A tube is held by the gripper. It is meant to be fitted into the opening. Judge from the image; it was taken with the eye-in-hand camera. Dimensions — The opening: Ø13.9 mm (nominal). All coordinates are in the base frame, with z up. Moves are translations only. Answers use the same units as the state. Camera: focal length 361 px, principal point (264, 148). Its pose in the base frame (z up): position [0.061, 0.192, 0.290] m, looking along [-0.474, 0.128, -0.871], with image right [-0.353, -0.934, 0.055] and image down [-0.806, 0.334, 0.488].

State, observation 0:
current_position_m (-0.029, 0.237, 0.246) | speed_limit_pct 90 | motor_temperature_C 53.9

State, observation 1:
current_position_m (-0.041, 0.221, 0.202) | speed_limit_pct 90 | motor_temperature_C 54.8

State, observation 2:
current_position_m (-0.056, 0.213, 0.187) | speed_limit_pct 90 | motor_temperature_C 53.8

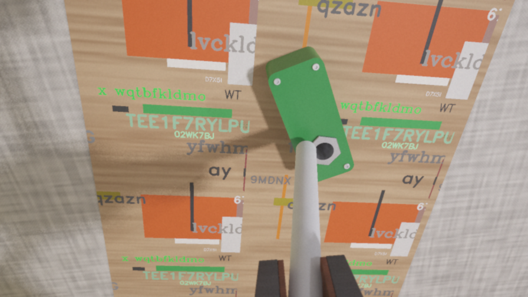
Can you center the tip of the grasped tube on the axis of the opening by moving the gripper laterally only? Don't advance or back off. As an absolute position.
(-0.066, 0.202, 0.187)
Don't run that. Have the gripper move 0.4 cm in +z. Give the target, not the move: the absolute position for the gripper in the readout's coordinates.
(-0.056, 0.213, 0.191)
